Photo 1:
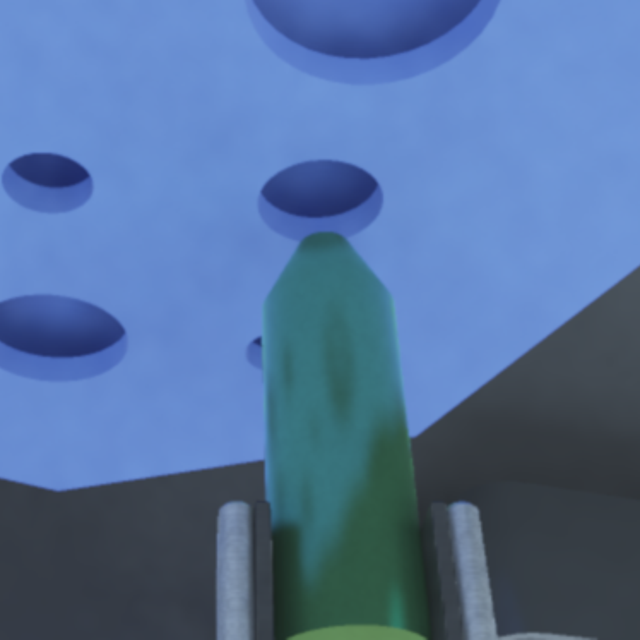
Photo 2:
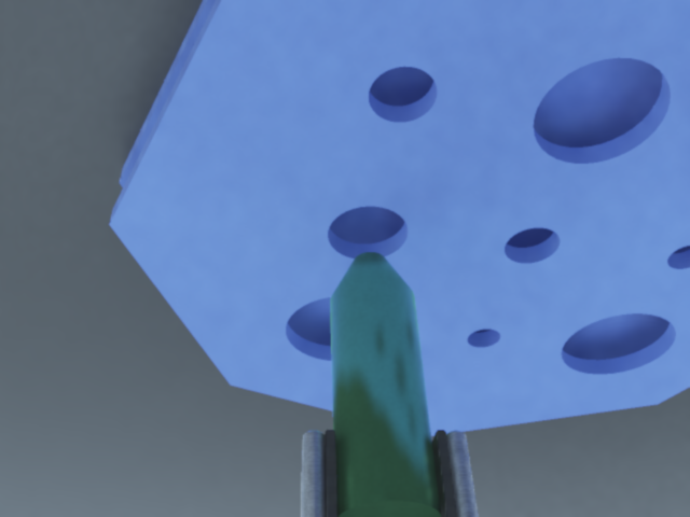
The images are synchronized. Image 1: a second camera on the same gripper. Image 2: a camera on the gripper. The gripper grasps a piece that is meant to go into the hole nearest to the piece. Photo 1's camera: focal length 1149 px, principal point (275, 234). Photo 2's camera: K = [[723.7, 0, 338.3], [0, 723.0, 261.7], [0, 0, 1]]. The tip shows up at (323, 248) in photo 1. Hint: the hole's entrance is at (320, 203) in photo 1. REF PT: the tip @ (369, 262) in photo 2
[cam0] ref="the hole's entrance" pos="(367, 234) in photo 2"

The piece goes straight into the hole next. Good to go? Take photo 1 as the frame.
Yes. It's lined up and straight, so push it straight in.
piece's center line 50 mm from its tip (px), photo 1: (348, 610)
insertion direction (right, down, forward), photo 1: [-0.03, -0.77, 0.64]
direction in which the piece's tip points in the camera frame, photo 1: [-0.03, -0.77, 0.64]
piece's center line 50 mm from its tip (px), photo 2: (386, 491)
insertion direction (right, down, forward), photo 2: [-0.03, -0.77, 0.64]
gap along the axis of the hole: 8.1 mm
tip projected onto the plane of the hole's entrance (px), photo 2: (367, 234)
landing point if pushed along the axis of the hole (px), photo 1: (320, 203)
